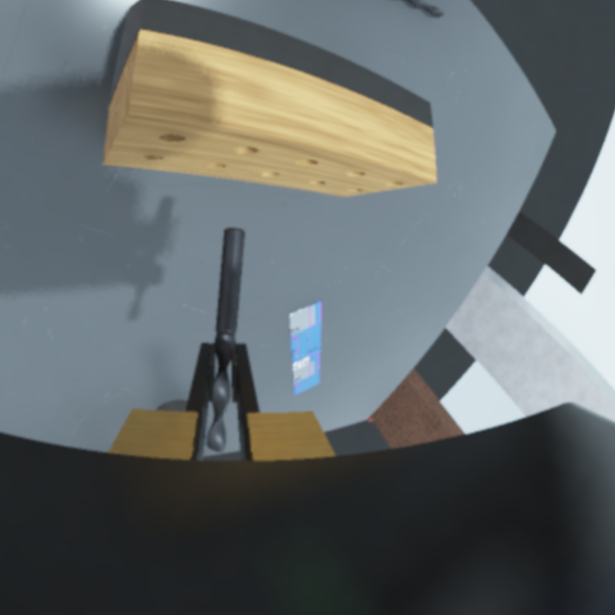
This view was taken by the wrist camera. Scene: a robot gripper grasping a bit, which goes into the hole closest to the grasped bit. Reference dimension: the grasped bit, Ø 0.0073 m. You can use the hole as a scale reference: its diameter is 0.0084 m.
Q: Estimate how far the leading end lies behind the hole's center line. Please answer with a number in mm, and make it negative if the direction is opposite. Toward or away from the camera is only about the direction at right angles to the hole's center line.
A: 0.0
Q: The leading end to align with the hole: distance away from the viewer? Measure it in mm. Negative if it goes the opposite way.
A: 0.0
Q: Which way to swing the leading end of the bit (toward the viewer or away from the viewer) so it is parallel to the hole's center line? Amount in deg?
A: toward, 4.1°
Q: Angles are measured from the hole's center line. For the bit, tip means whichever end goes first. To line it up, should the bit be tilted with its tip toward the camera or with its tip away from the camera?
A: Tilt it 4.1° with its tip toward the camera.
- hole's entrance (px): (246, 150)
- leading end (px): (234, 229)
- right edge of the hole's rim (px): (258, 151)
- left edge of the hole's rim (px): (234, 150)
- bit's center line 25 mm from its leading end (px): (228, 302)
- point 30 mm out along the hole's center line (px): (243, 235)
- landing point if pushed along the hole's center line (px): (237, 150)
